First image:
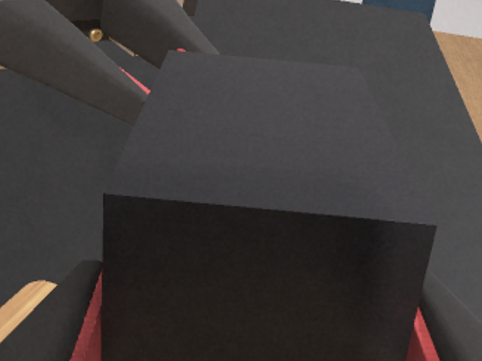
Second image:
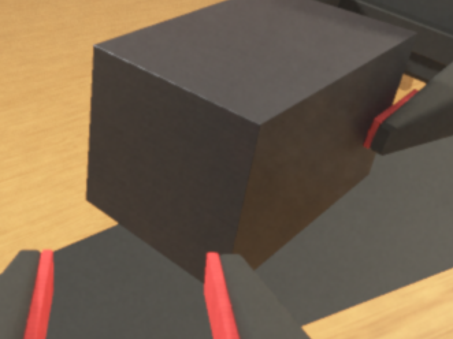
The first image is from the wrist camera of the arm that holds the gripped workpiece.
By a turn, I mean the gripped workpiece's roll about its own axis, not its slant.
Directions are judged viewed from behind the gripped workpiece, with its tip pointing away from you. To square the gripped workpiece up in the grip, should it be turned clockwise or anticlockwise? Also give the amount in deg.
anticlockwise, 4 degrees
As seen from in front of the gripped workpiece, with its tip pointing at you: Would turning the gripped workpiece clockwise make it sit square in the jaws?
yes
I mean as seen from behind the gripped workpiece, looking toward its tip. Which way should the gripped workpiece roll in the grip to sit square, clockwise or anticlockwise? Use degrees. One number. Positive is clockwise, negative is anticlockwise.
-4
